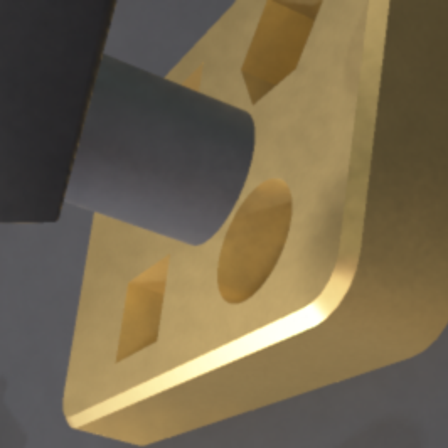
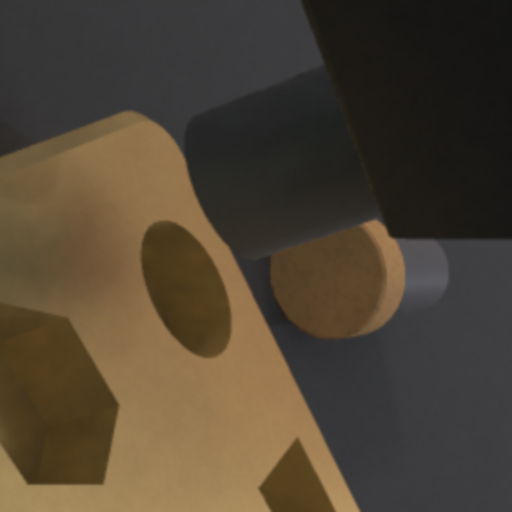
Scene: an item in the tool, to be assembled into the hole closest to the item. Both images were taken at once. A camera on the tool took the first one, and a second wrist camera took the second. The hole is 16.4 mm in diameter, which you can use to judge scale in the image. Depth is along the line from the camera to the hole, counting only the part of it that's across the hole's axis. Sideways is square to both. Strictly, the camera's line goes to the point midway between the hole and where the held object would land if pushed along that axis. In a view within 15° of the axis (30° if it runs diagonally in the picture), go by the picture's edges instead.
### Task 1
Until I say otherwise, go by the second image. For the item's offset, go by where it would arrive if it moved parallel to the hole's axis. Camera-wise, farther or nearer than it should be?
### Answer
Nearer
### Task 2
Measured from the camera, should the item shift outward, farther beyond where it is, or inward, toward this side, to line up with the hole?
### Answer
Outward
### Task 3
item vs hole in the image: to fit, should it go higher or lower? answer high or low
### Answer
low
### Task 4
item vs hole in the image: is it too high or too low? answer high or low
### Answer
high
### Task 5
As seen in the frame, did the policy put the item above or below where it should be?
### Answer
Above
